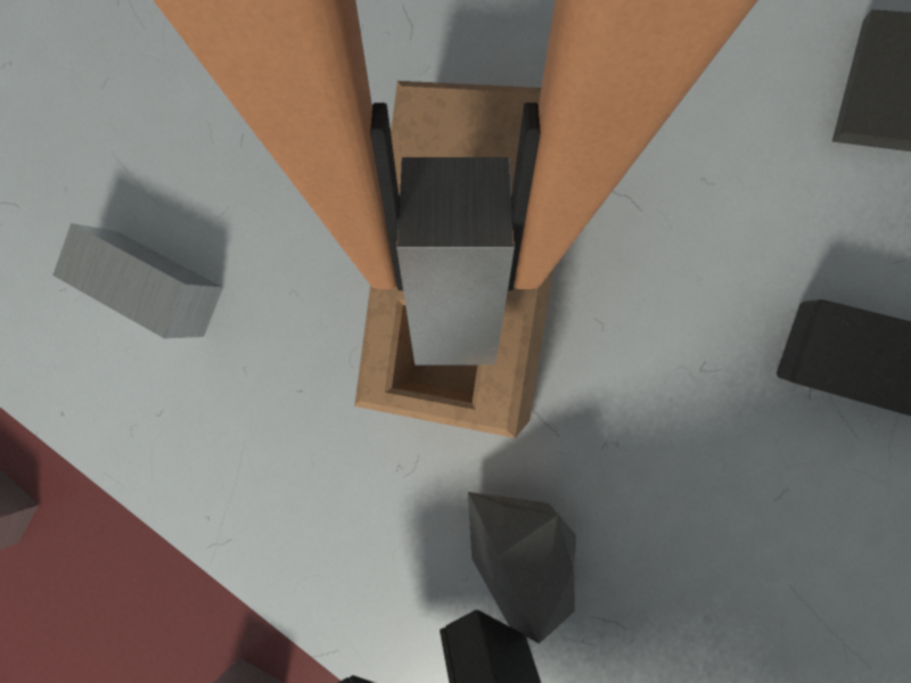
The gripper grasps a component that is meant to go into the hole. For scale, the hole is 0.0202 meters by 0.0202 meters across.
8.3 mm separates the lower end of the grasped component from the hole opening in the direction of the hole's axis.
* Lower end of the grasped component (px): (455, 328)
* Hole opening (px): (435, 353)
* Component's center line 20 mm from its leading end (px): (455, 281)
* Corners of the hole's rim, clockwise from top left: (401, 304), (483, 317), (471, 403), (389, 388)
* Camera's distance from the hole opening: 14.1 cm
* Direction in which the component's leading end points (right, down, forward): [0.00, 0.42, 0.91]
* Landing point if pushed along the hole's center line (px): (464, 328)
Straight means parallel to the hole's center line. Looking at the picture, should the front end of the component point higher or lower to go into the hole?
higher
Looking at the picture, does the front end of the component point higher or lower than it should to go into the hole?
lower
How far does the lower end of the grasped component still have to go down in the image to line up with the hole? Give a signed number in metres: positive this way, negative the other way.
0.0050
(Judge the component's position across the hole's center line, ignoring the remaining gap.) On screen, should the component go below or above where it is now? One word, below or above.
below
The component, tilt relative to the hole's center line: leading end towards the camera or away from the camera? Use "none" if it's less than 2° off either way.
Away
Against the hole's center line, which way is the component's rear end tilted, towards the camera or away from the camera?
Towards
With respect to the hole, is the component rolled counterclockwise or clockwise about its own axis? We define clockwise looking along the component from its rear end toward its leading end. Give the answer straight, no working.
Counterclockwise
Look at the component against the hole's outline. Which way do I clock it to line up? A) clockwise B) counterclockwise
A
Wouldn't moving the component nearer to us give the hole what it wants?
No
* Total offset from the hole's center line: 0.0092 m
